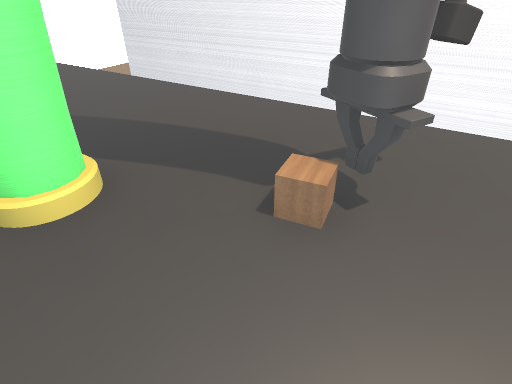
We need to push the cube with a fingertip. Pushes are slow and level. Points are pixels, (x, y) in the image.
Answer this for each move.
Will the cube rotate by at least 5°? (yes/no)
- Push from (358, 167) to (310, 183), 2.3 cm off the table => yes
